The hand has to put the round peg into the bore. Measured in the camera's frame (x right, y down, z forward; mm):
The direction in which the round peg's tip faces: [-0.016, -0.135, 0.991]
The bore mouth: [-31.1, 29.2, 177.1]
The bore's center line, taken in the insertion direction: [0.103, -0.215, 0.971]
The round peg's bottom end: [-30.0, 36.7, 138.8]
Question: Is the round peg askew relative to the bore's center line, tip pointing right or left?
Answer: Left

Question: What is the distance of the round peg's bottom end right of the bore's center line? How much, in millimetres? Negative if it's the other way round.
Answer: +5.1

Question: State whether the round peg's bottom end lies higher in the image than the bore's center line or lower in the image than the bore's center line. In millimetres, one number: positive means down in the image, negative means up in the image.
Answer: -1.0

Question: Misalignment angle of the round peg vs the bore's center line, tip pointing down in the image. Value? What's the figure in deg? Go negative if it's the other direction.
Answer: +5
